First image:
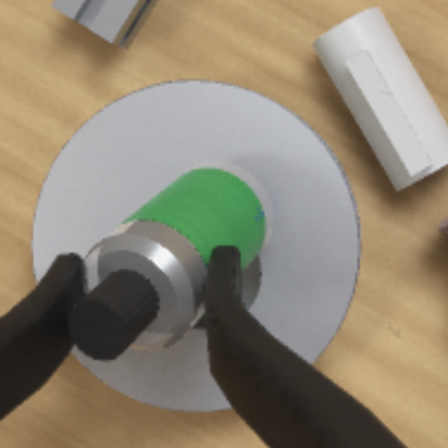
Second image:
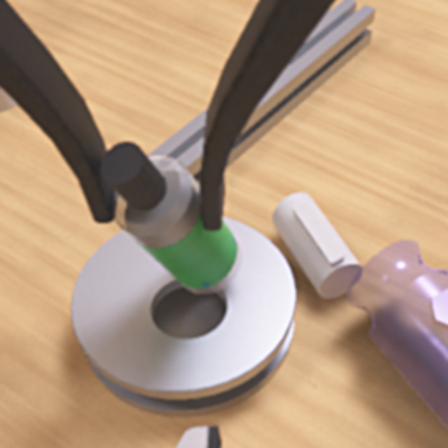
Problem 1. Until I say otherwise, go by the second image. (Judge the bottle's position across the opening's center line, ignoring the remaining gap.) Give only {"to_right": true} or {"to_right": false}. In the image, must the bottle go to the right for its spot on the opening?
{"to_right": false}

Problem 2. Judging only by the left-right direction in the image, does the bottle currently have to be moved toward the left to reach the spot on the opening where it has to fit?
Yes

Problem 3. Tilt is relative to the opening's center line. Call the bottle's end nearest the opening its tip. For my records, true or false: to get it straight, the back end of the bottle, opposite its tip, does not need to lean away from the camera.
False

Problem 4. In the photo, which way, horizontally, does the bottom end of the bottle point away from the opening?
Right

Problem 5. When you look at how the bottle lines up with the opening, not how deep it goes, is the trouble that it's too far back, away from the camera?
Yes

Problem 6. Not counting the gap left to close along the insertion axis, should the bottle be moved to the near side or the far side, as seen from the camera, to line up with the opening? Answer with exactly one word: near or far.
near

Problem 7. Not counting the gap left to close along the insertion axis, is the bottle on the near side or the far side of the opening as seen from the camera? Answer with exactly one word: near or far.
far
